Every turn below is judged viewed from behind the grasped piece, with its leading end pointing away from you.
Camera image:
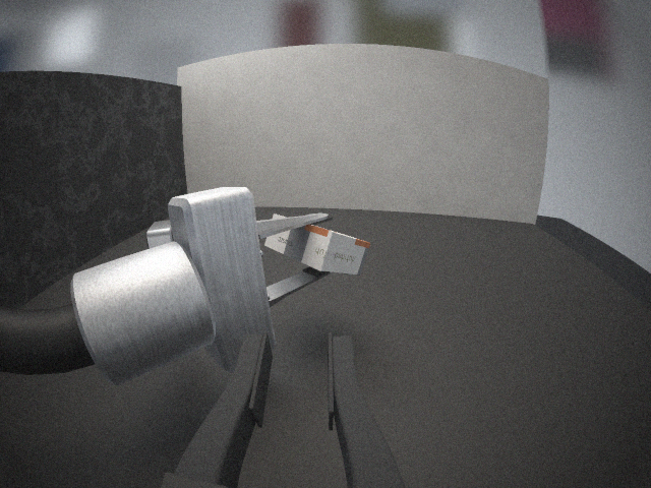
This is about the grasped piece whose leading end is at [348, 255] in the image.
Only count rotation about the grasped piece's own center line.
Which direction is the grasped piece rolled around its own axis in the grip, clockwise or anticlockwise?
Anticlockwise

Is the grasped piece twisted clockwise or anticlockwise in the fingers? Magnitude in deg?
Anticlockwise, 24°

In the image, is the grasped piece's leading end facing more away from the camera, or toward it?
Toward
